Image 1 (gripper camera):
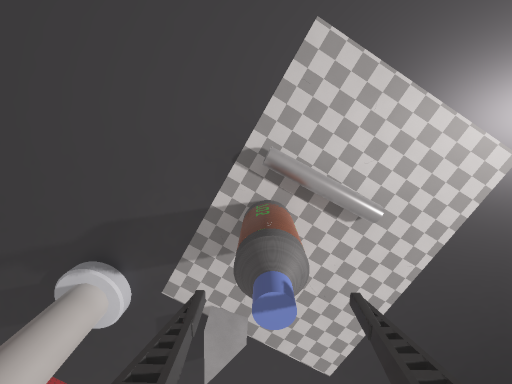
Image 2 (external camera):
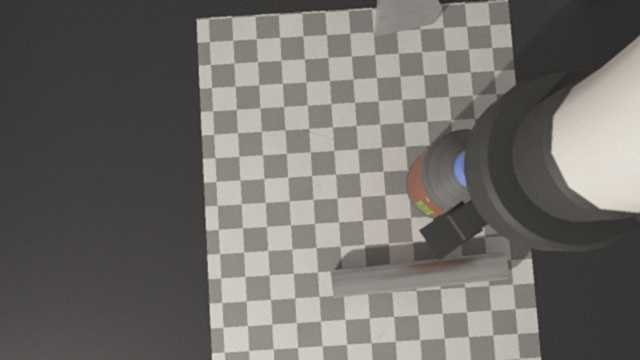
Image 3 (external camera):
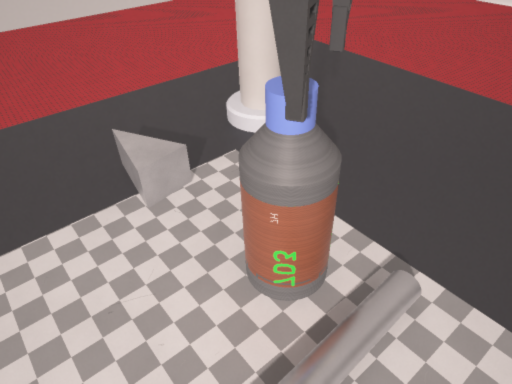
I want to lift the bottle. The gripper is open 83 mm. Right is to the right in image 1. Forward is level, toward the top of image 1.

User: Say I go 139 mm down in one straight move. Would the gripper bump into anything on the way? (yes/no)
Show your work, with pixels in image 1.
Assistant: Path of the gripper's tip: [277, 297] to [268, 215]
Height above the table: 151 mm to 12 mm
After 91 mm, the body of the gripper hits the bottle at [271, 291].
Answer: yes
